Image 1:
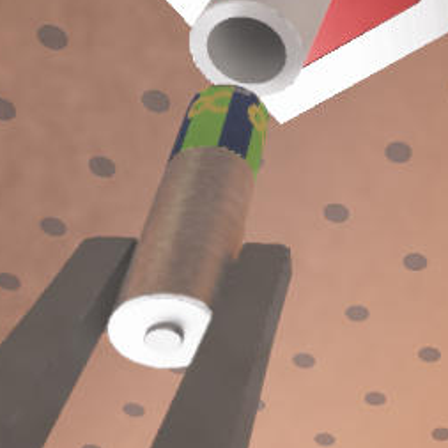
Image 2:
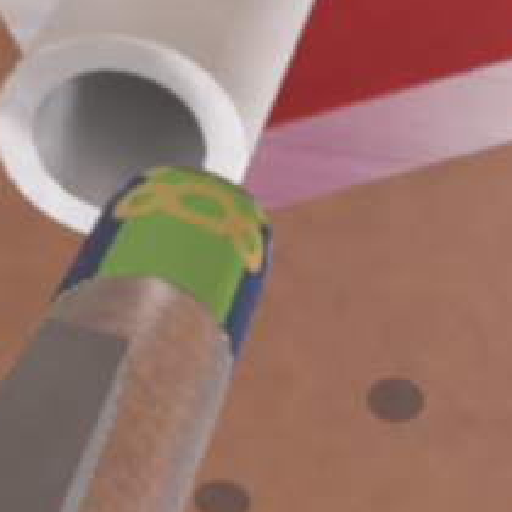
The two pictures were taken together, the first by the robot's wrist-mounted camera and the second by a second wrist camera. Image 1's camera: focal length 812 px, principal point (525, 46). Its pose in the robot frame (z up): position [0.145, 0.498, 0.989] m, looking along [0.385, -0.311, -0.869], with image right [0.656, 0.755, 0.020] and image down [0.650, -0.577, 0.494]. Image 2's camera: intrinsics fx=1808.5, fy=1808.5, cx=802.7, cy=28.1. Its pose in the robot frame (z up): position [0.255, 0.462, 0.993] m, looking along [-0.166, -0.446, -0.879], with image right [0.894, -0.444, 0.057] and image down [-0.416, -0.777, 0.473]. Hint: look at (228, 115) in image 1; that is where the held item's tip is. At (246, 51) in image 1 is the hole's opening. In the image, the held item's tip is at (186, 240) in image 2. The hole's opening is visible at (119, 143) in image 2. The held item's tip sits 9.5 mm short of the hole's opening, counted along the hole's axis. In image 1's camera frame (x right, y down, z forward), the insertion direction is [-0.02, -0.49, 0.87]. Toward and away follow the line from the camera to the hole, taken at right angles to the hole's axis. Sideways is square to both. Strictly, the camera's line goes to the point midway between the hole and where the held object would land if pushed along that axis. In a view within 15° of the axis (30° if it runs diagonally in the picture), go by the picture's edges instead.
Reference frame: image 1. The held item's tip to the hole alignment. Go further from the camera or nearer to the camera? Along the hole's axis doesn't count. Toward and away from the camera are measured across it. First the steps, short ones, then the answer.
Image 1: tip at (228, 115), hole at (246, 51)
Image 2: tip at (186, 240), hole at (119, 143)
Let g be the gap along the axis, d the offset away from image 1's camera, and s the offset to the right in image 1
s ≈ 2.6 mm
In image 1 it looks 11.9 mm out along the axis: 0.56 g + 0.83 d - 0.01 s = 11.9
In image 2 it looks 8.4 mm across the axis (right is positive): 0.97 d + 0.26 s = 8.4
Solving: g = 9.5 mm, d = 8.0 mm
=> Nearer
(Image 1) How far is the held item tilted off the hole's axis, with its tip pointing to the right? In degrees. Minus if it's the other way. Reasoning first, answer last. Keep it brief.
Tip at (228, 115)
50 mm back along its center line: (165, 333)
If it were straight, that would be at (114, 333)
The difference has a component of 45.0 px to the right
At about 7.94 px/mm, that's 45.0 / 7.94 = 5.7 mm
Its rear end leans asin(5.7 / 50) = 7° that way, so its tip points to the left
=> -7
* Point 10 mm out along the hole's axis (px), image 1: (231, 79)
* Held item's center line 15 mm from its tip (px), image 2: (144, 333)
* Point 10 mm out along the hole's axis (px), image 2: (86, 207)
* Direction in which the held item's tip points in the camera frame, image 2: [-0.10, -0.36, 0.93]
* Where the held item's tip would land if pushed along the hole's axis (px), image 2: (212, 179)
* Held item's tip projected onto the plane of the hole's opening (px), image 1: (243, 87)
